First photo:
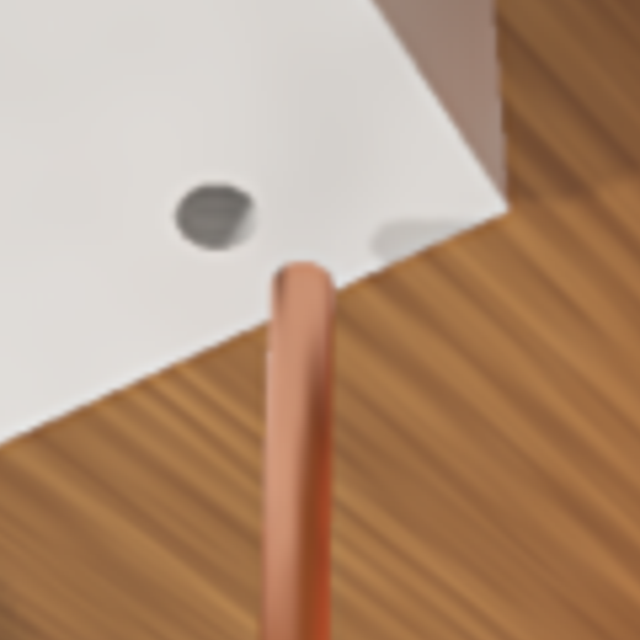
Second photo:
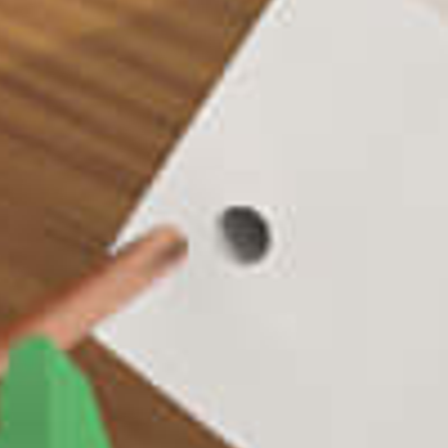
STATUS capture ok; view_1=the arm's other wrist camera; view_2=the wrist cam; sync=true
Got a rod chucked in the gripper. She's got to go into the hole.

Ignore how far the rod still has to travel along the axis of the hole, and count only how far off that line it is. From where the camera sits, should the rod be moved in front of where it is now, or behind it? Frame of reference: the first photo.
in front
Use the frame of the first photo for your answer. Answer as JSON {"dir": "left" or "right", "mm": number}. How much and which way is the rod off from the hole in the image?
{"dir": "right", "mm": 5.2}
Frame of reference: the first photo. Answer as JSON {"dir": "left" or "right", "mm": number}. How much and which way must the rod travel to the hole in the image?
{"dir": "left", "mm": 5.2}
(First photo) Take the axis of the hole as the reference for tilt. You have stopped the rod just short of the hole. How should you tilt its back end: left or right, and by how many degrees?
Right, 2°
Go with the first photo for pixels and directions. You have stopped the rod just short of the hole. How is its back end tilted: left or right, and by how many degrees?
Left, 2°
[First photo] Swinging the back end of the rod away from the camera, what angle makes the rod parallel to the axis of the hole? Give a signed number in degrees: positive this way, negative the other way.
0
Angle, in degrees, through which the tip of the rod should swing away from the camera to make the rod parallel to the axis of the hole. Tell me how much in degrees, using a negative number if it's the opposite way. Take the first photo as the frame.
0
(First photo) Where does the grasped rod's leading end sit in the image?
(302, 286)
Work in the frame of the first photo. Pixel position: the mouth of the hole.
(217, 217)
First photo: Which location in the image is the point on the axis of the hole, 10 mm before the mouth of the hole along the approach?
(216, 334)
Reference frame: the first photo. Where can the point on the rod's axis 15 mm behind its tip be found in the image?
(298, 466)
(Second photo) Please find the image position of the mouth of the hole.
(241, 235)
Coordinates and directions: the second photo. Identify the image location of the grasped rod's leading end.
(166, 247)
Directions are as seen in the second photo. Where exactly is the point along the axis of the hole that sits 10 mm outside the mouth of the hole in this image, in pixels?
(209, 257)
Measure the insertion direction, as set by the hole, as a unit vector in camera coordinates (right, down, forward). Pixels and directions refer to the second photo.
[0.42, 0.01, 0.91]
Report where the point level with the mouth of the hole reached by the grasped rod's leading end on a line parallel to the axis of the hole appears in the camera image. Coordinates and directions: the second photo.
(180, 238)
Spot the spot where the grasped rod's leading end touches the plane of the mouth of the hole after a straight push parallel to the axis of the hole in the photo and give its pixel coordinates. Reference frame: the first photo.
(301, 240)
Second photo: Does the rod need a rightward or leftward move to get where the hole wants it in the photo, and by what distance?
Rightward, 5.5 mm
